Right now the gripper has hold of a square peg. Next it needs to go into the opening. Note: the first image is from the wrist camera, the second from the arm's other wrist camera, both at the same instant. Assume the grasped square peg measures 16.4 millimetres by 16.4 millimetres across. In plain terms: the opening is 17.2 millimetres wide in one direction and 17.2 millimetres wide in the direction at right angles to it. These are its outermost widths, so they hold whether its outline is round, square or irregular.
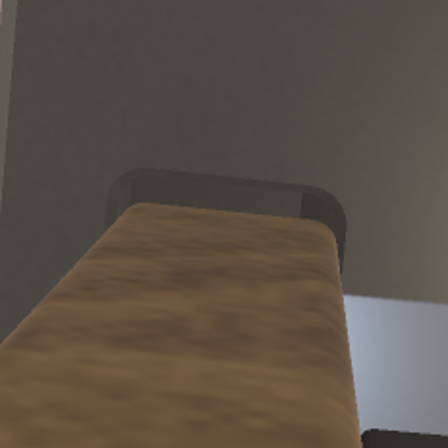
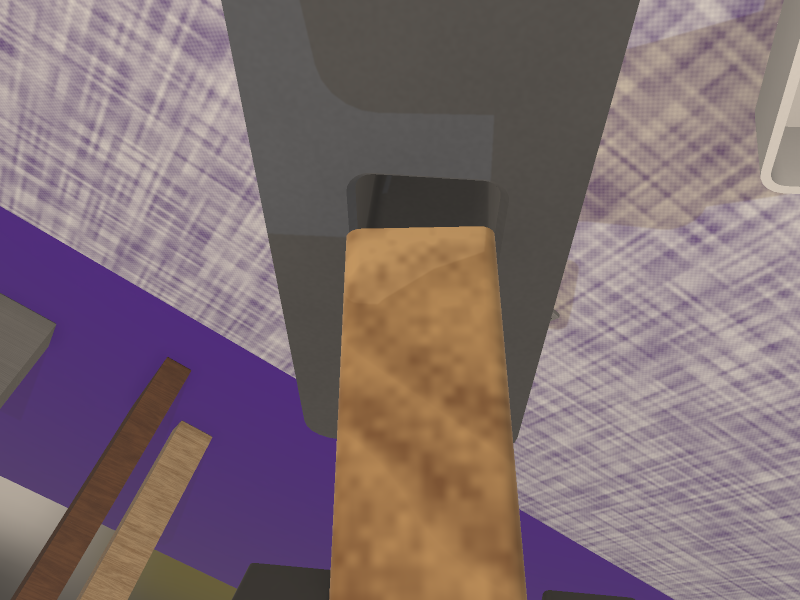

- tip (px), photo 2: (420, 269)
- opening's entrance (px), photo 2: (425, 236)
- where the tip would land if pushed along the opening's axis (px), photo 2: (423, 236)
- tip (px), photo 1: (221, 322)
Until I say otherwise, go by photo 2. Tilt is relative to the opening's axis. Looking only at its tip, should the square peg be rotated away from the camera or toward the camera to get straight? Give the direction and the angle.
Away from the camera, 10°
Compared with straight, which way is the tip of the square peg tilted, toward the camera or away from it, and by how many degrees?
Toward the camera, 10°
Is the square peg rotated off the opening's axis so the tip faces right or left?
left
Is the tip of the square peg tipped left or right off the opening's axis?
left
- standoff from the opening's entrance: 5.5 mm
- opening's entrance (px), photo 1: (218, 293)
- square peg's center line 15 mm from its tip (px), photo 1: (206, 375)
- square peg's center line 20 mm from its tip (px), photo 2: (423, 430)
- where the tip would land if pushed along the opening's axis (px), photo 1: (220, 293)
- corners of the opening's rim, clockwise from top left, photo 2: (353, 178), (503, 187), (487, 287), (359, 278)
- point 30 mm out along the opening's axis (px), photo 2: (405, 455)
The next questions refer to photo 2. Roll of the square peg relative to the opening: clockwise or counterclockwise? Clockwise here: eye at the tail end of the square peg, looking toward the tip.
counterclockwise
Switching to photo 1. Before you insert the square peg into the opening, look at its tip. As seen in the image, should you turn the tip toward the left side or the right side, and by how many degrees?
The left side, 4 degrees
